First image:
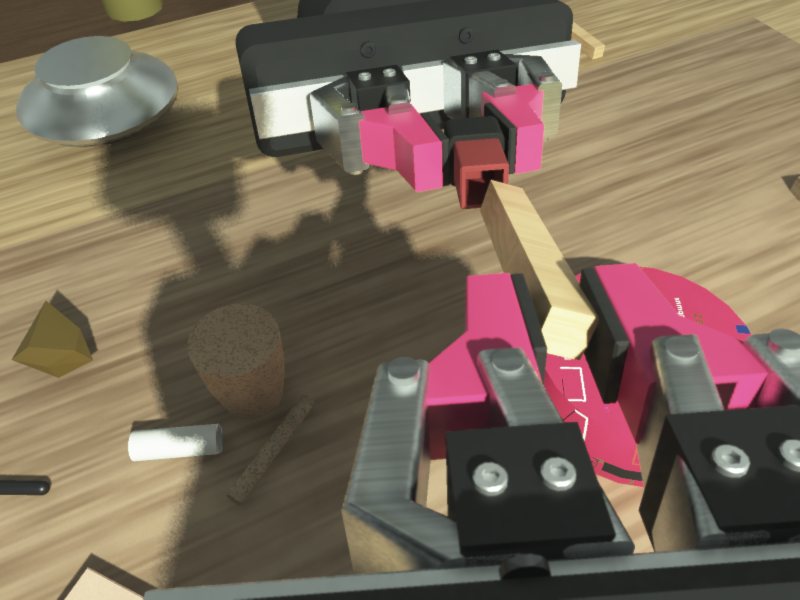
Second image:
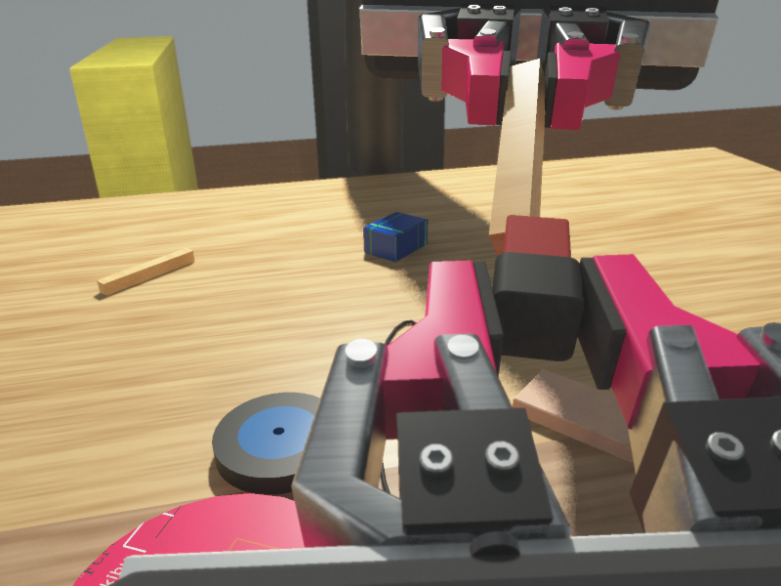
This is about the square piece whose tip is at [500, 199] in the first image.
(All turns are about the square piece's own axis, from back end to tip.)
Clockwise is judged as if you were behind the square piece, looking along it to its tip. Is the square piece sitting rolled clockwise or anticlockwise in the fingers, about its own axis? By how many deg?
19° clockwise

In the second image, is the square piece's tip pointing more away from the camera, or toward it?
Toward
